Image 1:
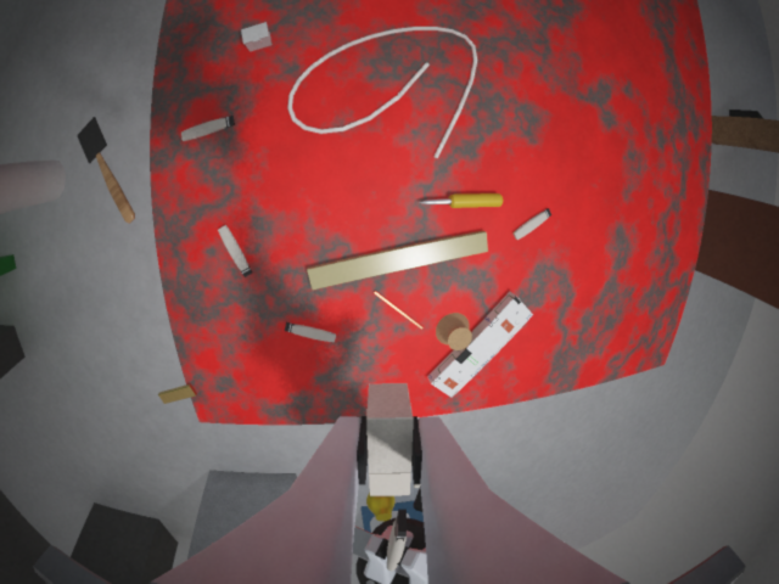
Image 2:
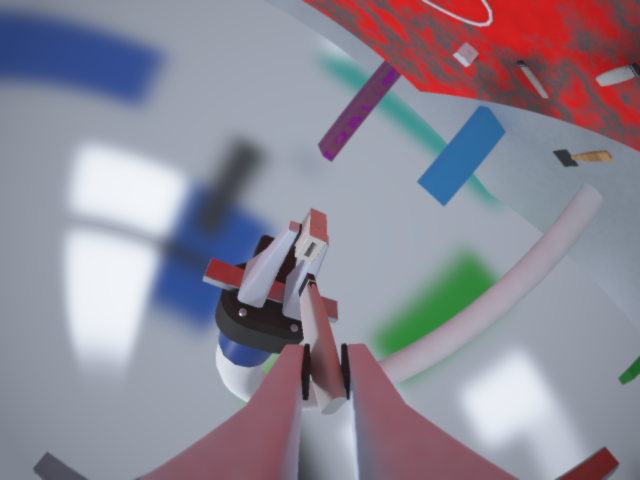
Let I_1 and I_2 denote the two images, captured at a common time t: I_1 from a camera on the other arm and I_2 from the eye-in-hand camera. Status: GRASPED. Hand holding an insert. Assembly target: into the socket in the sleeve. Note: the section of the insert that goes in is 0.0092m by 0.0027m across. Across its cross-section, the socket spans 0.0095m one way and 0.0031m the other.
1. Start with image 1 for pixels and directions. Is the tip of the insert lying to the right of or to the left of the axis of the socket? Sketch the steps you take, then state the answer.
Tip at [402, 520], socket at [388, 475]
Gap along the axis ≈ 29.1 mm
Pushed straight in, it lands at [404, 457]
Its miss has a component of 15.7 px to the right
Scale that way ≈ 3.71 px/mm
Offset = 15.7 / 3.71 = 4.2 mm
Answer: right
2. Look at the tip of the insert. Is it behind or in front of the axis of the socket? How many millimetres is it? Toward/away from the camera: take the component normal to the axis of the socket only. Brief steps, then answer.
Image 1: tip at [402, 520], socket at [388, 475]
Image 2: tip at [305, 282], socket at [310, 249]
Let g be the gap along the axis, d the offset away from image 1's camera, and s the offset to the right in image 1
s ≈ 4.2 mm
In image 1 it looks 15.9 mm out along the axis: 0.72 g - 0.69 d + 0.02 s = 15.9
In image 2 it looks -1.2 mm across the axis (right is positive): 0.36 d - 0.93 s = -1.2
Solving: g = 29.2 mm, d = 7.5 mm
Answer: 7.5 mm behind
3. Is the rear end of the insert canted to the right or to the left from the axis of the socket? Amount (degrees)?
4 degrees left
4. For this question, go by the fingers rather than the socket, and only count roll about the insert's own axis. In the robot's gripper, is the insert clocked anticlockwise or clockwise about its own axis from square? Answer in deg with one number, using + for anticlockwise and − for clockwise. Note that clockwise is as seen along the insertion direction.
-26
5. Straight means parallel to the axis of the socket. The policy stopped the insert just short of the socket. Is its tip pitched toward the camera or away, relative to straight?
Its tip is pitched toward the camera.
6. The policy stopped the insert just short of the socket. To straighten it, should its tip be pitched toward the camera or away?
Its tip should be pitched away from the camera.
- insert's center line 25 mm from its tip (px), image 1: [396, 543]
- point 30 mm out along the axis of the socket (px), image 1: [389, 538]
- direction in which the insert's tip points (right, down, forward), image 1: [0.07, -0.90, -0.44]
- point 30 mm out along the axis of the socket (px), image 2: [308, 298]
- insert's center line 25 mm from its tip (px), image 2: [316, 329]
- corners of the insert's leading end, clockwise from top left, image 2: [307, 272], [313, 274], [304, 291], [298, 290]
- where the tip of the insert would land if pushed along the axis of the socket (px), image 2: [308, 235]
